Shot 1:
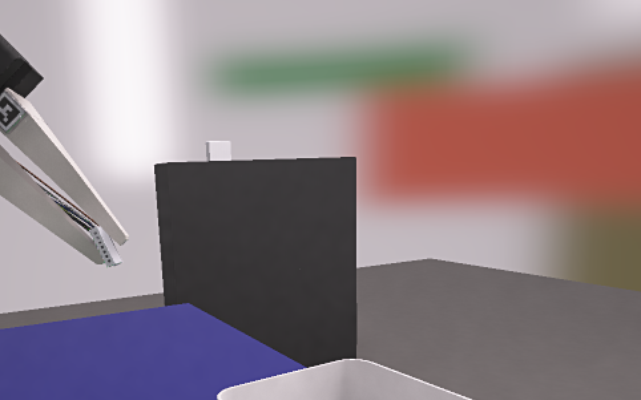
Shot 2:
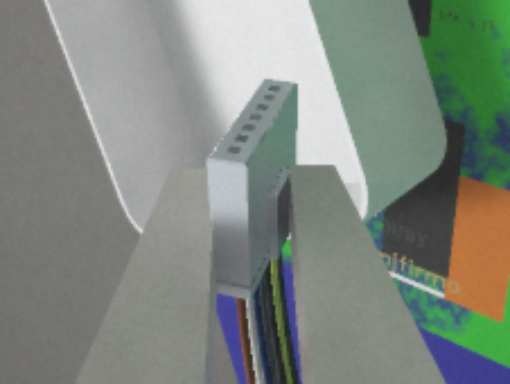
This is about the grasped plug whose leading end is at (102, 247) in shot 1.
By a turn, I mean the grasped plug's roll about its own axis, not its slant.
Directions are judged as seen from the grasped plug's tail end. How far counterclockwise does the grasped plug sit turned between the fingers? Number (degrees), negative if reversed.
20
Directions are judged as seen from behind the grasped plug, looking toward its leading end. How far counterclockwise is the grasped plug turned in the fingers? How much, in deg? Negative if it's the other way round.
20
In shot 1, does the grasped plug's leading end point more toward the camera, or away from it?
toward
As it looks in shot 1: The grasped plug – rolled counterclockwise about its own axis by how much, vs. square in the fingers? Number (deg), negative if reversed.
-20
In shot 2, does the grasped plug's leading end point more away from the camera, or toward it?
toward
